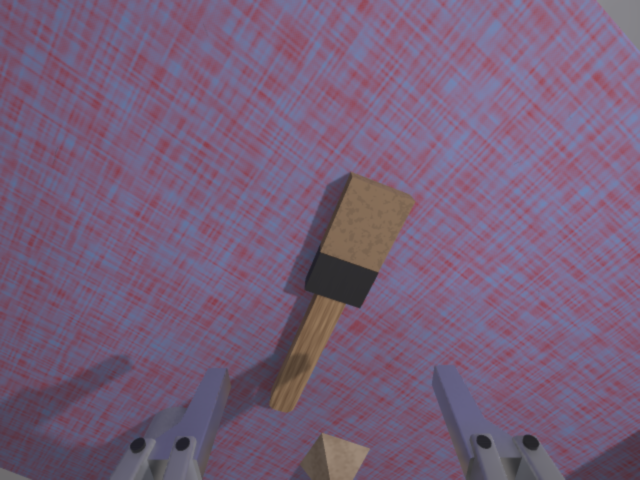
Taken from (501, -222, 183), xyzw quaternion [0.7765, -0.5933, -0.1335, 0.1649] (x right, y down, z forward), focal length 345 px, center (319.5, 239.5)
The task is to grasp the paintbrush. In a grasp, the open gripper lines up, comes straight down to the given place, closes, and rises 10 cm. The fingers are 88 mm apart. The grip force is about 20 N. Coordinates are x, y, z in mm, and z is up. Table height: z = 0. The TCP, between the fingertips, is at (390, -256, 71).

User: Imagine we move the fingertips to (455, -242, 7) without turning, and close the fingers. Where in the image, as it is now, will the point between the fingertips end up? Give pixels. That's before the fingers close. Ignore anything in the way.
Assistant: (337, 187)

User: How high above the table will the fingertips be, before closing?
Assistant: 7 mm

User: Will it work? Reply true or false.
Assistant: false

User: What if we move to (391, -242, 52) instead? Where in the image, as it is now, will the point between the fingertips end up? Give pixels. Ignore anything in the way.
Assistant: (302, 338)

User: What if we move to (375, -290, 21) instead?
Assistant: (376, 342)

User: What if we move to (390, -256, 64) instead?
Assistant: (330, 363)

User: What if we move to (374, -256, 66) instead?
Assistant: (320, 392)

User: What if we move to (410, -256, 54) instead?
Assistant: (341, 317)

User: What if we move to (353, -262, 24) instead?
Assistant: (322, 362)

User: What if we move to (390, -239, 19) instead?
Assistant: (299, 298)

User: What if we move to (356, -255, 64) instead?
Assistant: (310, 414)
